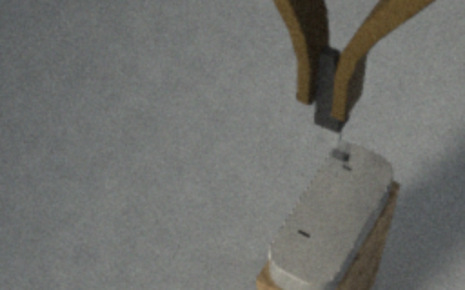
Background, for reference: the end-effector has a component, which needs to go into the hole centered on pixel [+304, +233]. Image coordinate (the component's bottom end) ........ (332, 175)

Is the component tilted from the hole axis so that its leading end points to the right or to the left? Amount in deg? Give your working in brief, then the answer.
Leading end at (332, 175)
50 mm back along its center line: (330, 70)
If it were straight, that would be at (342, 75)
The difference has a component of 12.3 px to the left
At about 3.79 px/mm, that's 12.3 / 3.79 = 3.2 mm
Its back end leans asin(3.2 / 50) = 4° that way, so its leading end points to the right
Answer: right, 4°

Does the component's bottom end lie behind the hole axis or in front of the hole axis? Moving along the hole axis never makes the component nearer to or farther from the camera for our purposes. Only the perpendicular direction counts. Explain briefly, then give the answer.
Leading end at (332, 175), hole at (304, 233)
Gap along the axis ≈ 11.6 mm
Pushed straight in, it lands at (331, 194)
Its miss has a component of 41.7 px away from the viewer
Scale that way ≈ 2.66 px/mm
Offset = 41.7 / 2.66 = 15.7 mm
Answer: behind

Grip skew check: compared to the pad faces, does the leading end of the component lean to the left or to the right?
right

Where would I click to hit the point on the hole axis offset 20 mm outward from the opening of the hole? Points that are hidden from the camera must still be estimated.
(305, 202)

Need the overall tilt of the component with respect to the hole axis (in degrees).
4°
